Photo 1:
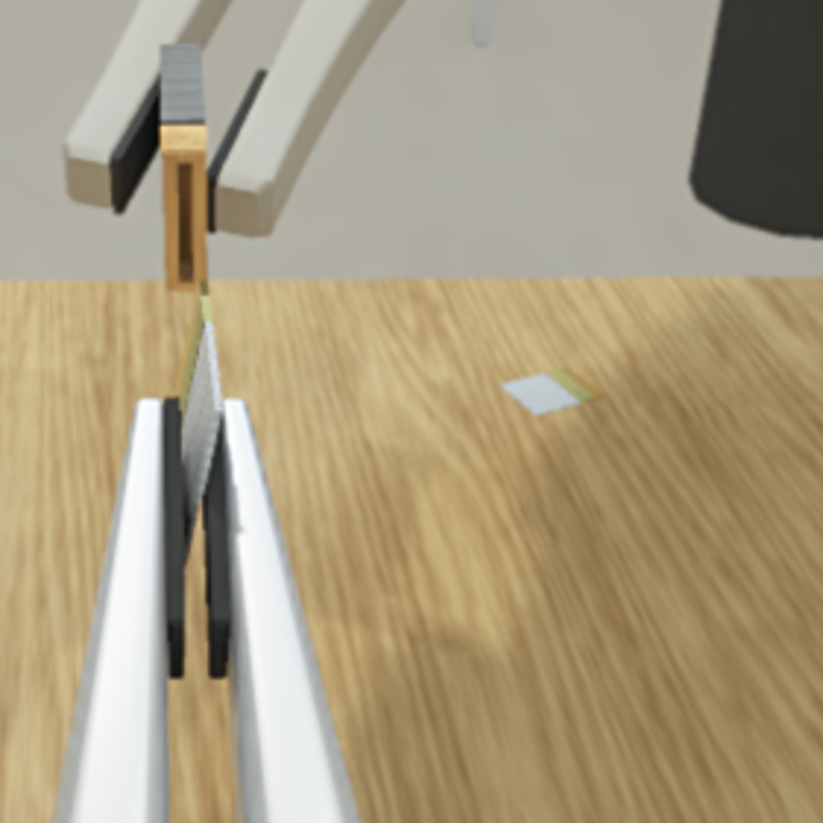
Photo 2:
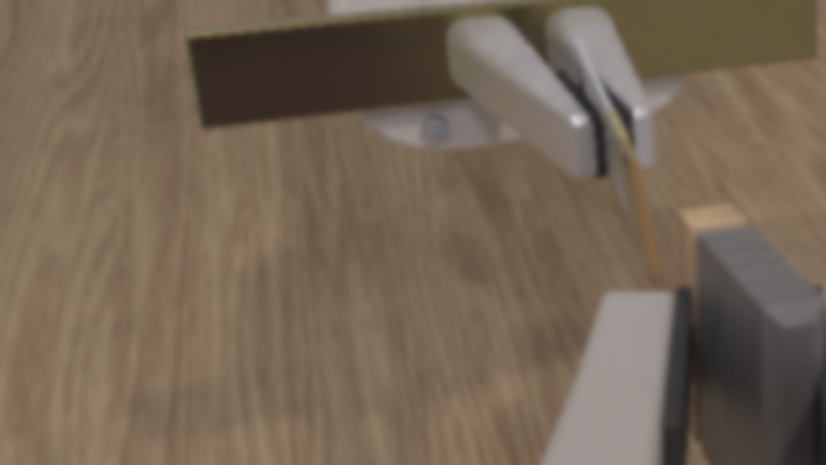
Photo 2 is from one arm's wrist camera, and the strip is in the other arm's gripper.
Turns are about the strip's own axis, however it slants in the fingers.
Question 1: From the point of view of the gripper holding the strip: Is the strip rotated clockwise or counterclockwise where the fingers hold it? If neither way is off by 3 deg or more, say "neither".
clockwise

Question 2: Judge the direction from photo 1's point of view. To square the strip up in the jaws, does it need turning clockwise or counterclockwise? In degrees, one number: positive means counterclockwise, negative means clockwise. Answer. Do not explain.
10.3

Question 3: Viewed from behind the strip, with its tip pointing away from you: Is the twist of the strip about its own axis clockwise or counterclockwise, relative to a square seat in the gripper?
clockwise
